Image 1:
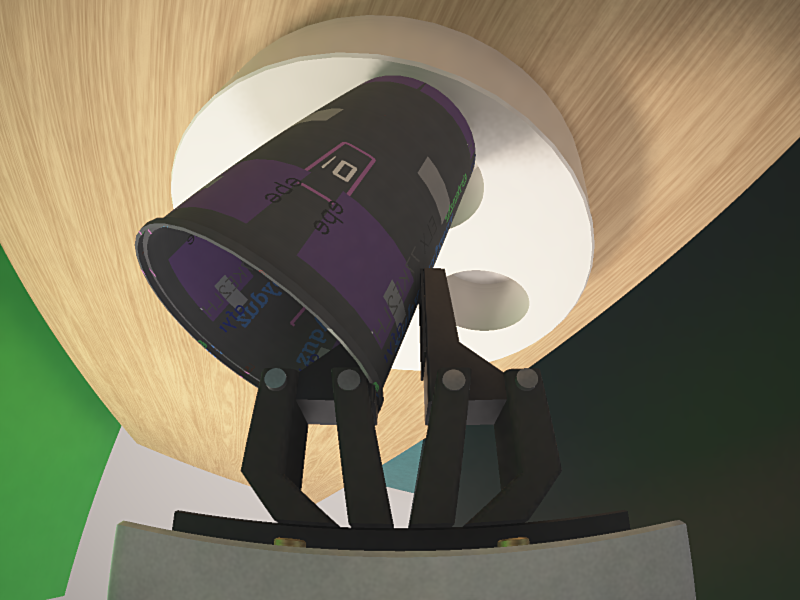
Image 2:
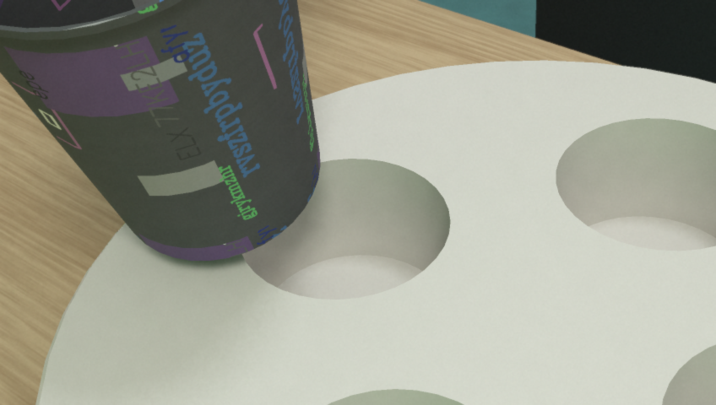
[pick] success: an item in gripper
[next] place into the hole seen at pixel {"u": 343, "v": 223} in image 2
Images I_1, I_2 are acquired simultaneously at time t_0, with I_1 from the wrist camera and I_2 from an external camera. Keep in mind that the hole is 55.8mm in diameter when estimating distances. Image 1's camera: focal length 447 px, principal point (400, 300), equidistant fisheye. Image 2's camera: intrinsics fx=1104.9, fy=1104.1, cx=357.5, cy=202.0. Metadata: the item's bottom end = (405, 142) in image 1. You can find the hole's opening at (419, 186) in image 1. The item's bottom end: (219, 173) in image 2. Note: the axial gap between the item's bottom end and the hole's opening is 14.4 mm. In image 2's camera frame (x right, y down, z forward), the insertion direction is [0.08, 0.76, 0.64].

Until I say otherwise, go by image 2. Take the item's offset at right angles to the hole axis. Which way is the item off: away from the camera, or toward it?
away
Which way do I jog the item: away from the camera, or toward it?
toward
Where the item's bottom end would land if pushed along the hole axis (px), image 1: (411, 122)
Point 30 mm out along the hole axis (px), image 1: (408, 233)
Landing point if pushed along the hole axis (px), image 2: (227, 215)
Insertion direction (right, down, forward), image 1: [0.17, -0.79, 0.59]
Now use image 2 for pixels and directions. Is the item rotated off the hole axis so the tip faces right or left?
Right
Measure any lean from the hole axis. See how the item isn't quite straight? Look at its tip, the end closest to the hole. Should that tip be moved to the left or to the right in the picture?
Left
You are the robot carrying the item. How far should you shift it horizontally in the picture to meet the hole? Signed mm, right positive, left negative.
+29.9 mm
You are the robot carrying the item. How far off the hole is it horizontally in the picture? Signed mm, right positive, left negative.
-29.9 mm
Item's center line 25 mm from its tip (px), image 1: (372, 179)
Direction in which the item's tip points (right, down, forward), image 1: [0.43, -0.72, 0.54]
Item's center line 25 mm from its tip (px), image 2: (192, 112)
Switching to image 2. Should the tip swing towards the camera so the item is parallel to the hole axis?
Yes
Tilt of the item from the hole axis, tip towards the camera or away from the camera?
Away
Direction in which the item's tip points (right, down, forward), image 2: [0.16, 0.57, 0.81]
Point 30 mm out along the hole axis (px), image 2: (333, 131)
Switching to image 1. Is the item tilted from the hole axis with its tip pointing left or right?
Right
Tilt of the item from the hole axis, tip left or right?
Right
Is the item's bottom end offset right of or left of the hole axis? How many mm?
9.7 mm left
